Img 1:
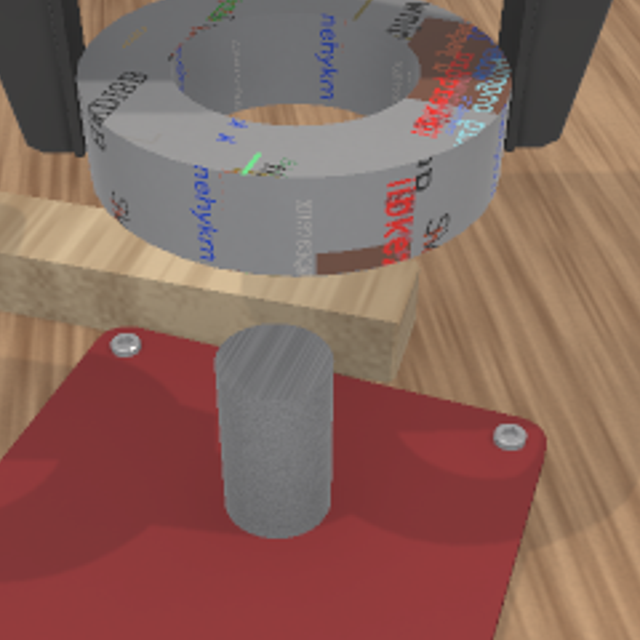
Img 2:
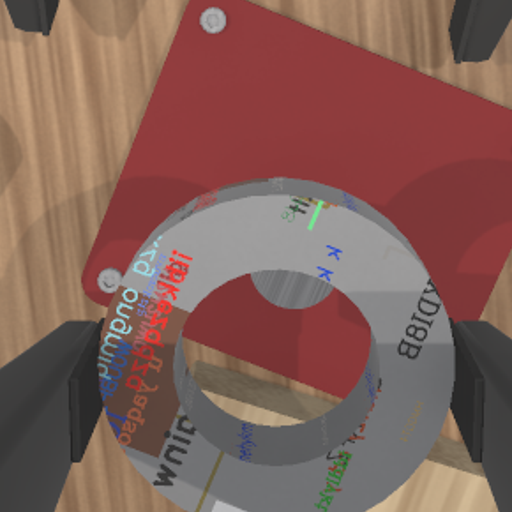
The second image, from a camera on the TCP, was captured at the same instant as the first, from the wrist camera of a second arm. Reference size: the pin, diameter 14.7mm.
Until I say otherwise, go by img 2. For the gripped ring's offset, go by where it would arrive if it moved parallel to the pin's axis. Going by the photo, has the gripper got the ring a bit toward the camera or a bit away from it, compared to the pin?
A bit away from the camera, 1.8 mm.

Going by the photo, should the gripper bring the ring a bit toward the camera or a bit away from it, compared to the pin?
A bit toward the camera, 1.8 mm.

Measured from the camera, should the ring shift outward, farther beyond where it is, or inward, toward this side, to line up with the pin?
Inward

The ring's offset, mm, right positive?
-3.0 mm
